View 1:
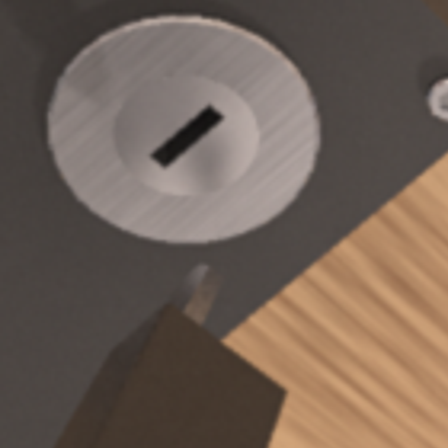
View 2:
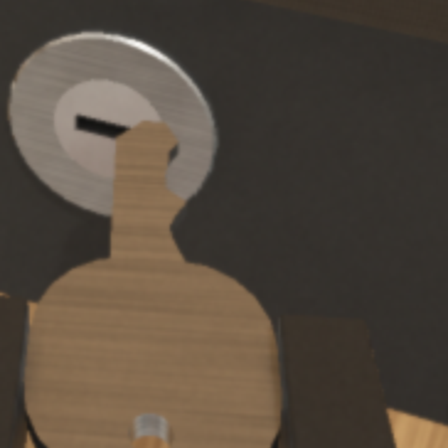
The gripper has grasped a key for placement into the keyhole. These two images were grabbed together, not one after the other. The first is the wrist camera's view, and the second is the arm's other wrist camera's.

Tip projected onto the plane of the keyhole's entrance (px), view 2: [169, 81]
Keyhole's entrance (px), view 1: [187, 136]
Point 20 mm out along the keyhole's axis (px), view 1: [170, 235]
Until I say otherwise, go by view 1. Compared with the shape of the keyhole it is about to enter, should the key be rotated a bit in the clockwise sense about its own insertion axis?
Yes
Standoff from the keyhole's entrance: 10.0 mm
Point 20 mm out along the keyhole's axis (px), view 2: [68, 231]
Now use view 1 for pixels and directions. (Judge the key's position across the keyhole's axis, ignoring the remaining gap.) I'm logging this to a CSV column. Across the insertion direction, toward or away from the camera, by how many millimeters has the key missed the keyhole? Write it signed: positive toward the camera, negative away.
-11.2
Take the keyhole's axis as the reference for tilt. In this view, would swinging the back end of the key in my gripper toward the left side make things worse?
Yes
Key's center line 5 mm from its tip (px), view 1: [184, 306]
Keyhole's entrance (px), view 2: [108, 129]
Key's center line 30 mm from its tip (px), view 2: [151, 355]
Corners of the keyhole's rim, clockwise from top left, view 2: [76, 113], [143, 130], [142, 146], [74, 128]
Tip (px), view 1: [199, 277]
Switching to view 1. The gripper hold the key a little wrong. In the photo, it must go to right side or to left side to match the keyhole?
Left side
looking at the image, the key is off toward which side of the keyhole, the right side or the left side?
the right side
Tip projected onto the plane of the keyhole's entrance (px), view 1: [206, 227]
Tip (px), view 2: [153, 127]
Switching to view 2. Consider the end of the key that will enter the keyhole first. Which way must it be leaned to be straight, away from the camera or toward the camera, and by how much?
Away from the camera, 5.4°
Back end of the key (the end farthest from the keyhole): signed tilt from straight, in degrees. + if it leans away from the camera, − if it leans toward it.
5.4°
